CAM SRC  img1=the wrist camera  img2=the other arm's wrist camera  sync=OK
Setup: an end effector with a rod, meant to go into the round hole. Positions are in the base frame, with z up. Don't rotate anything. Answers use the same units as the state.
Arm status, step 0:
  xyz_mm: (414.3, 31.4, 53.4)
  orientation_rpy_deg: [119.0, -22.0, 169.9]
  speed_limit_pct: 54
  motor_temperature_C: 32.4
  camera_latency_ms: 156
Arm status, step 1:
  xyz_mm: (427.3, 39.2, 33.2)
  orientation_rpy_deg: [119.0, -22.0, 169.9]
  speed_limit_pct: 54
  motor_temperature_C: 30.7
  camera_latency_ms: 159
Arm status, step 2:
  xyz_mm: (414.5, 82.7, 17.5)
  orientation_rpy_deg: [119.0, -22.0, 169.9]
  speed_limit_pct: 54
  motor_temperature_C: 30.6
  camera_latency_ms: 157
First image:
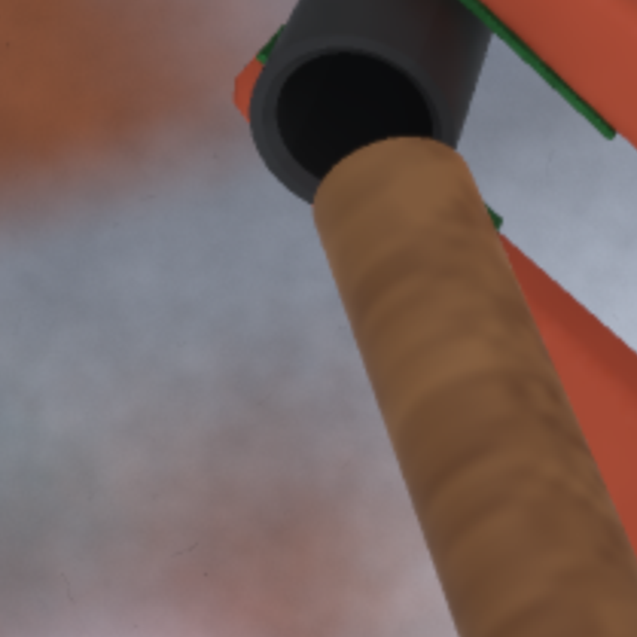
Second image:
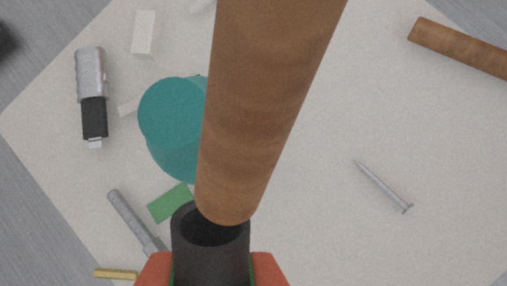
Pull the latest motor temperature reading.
30.6 C
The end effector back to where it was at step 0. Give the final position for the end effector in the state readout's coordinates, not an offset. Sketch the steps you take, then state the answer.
Now at (414.5, 82.7, 17.5)
Move by (-0.2, -51.3, 35.9)
x: 414.5 - 0.2 = 414.3
y: 82.7 - 51.3 = 31.4
z: 17.5 + 35.9 = 53.4
So: (414.3, 31.4, 53.4)
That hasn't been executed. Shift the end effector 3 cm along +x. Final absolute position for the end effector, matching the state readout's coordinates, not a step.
(444.5, 82.7, 17.5)
